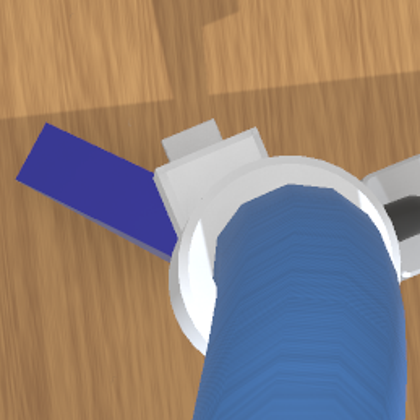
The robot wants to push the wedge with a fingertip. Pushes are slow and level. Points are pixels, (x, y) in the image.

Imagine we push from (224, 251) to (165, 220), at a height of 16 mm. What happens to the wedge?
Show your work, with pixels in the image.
In the image, it goes mostly left.
The center of mass is at (131, 202).
The push's line passes through the center of mass.
Pushing left, through the center of mass, slides it with almost no turn.
Answer: It slides along with almost no turn.
